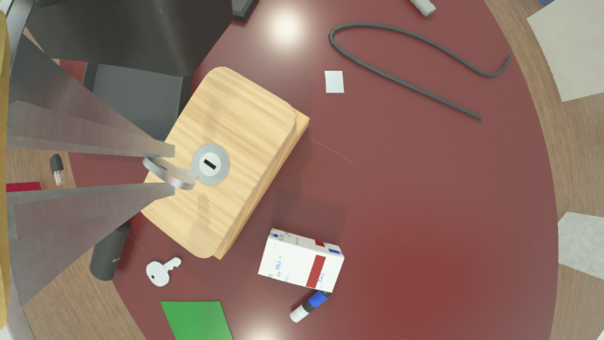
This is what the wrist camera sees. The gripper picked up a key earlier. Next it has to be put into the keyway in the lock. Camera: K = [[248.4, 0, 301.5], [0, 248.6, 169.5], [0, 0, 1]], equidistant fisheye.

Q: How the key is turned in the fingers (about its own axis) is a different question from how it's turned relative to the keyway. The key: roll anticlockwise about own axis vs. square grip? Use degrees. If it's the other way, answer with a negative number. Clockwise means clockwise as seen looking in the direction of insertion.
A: -31

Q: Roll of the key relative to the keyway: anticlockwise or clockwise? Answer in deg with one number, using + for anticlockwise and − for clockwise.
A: 2

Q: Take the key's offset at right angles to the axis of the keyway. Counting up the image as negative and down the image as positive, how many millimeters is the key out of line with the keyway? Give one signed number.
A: +6.1 mm

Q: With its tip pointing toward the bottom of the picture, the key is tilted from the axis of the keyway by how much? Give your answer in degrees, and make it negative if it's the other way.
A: 4

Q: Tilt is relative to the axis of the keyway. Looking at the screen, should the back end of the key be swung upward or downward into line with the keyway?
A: downward

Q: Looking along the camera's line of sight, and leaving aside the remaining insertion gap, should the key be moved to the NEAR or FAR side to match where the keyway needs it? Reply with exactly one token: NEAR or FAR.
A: NEAR

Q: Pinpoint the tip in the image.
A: (195, 174)

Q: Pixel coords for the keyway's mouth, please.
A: (209, 164)

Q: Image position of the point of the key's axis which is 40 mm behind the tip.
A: (163, 171)

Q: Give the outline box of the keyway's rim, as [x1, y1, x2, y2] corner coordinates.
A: [203, 158, 216, 170]

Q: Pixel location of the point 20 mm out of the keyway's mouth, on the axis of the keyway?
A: (197, 163)

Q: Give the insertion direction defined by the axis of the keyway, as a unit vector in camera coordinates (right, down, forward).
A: [-0.01, -0.01, 1.00]

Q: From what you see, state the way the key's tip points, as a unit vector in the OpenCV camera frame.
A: [-0.06, 0.06, 1.00]

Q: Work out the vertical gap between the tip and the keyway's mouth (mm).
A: 12.0 mm

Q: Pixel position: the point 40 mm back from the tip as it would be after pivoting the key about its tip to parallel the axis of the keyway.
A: (160, 177)

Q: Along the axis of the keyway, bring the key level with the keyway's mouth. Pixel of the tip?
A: (203, 174)
